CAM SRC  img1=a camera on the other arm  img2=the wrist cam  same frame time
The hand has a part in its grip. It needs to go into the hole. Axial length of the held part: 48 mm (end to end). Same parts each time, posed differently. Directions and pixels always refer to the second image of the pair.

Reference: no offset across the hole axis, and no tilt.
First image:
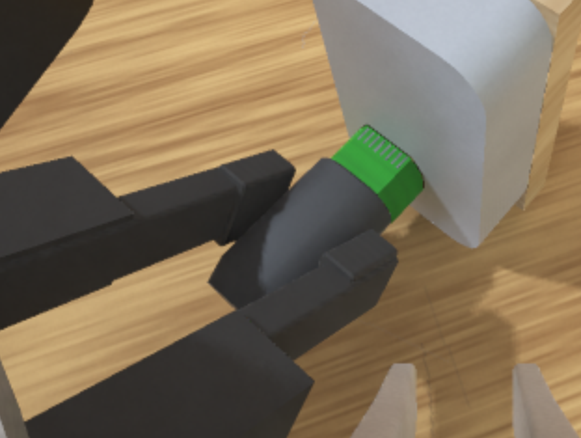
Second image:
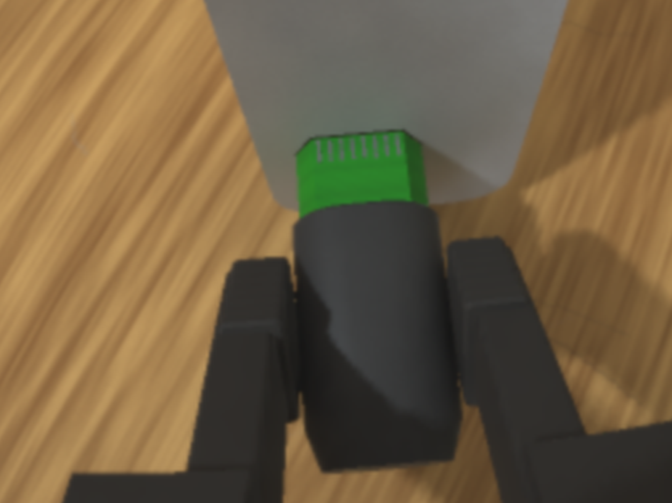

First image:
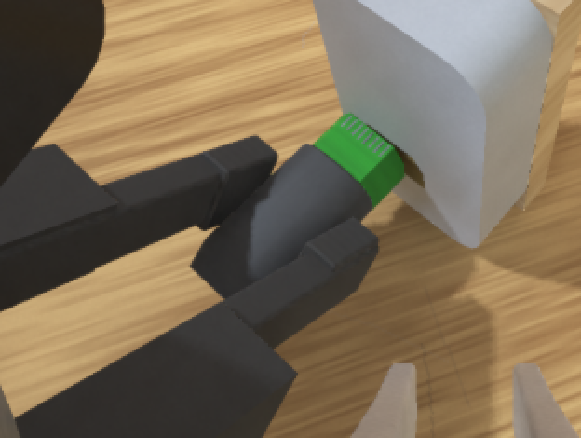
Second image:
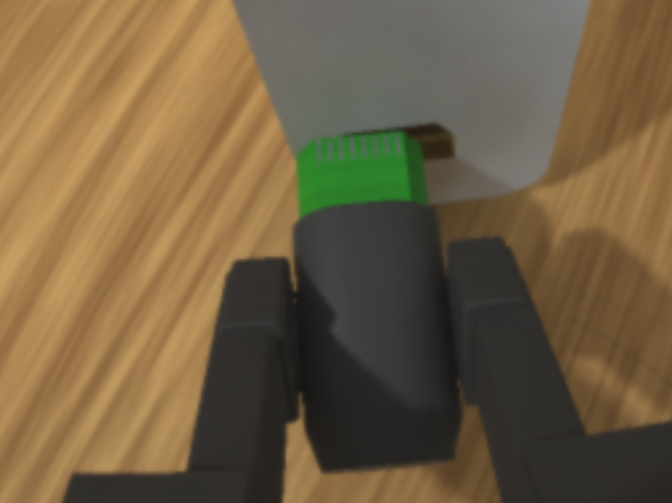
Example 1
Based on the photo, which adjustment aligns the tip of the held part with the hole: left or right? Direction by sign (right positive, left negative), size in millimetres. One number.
5.4
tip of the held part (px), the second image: (358, 152)
